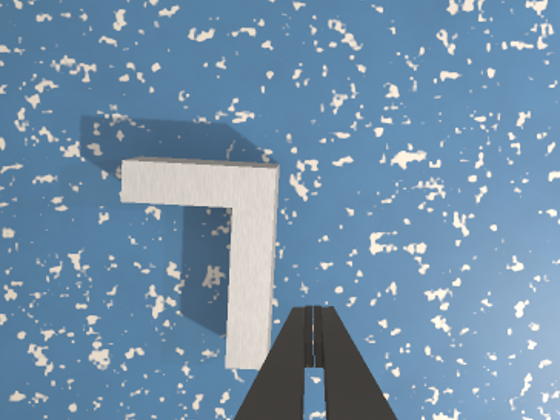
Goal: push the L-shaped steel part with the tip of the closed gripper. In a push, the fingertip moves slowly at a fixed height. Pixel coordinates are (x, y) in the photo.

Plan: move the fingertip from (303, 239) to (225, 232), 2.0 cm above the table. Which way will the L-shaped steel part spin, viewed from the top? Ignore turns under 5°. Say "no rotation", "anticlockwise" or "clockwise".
no rotation
